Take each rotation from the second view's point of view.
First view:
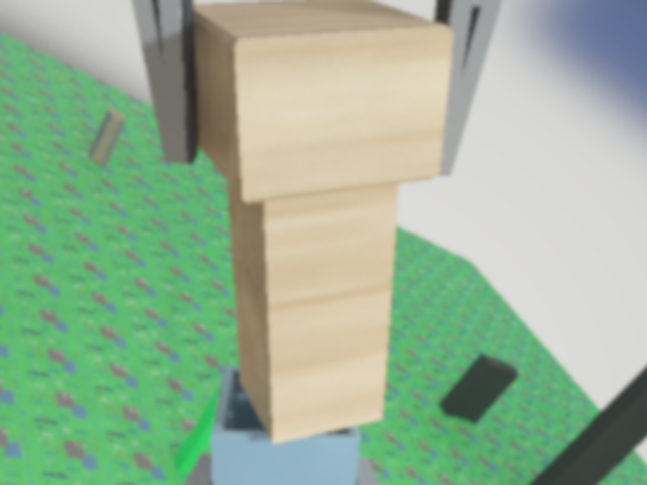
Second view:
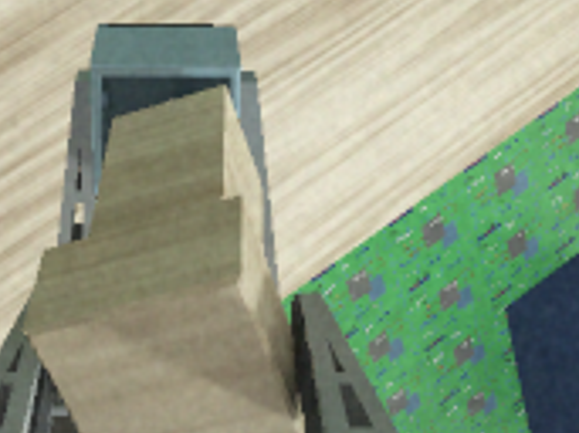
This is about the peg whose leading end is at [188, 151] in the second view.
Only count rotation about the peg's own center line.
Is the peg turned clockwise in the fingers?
no
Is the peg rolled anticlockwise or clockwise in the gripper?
anticlockwise
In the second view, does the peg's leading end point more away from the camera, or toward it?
away
